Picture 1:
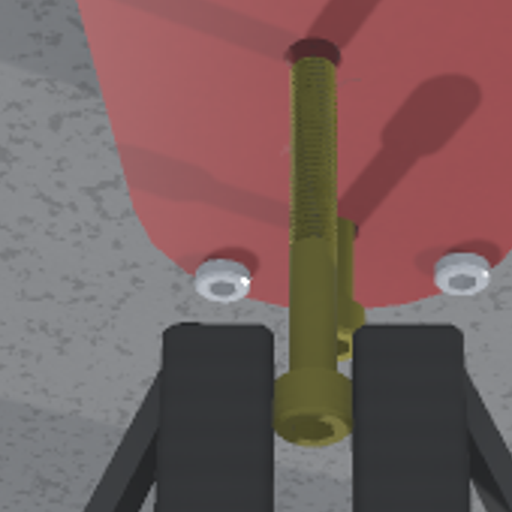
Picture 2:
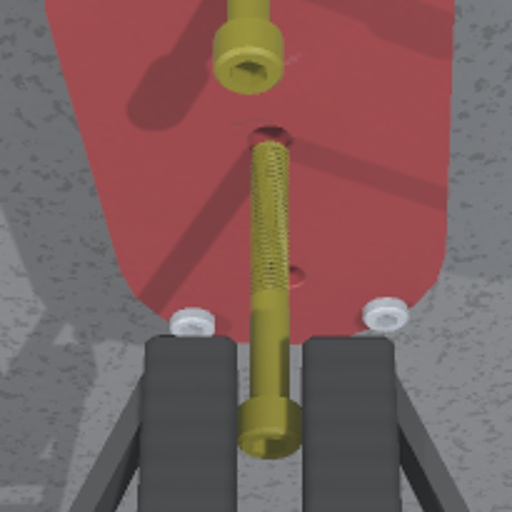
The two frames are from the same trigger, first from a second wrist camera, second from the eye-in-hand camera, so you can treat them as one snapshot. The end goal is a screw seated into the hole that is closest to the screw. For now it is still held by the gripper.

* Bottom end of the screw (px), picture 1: (313, 70)
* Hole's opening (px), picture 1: (313, 57)
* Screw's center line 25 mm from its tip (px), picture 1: (313, 406)
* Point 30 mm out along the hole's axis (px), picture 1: (304, 464)
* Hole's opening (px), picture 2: (269, 141)
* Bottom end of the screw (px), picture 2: (269, 152)
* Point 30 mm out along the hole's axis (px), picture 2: (276, 476)
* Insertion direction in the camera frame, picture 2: [-0.02, -0.87, 0.49]
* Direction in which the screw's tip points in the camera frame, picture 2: [0.00, -0.87, 0.50]
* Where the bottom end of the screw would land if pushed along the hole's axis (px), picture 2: (269, 141)
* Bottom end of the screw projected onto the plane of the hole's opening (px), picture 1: (313, 57)
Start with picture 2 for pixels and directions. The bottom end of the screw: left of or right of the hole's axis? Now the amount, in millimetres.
0.0 mm
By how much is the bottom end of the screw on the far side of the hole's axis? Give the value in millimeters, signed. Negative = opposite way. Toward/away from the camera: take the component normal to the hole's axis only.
0.0
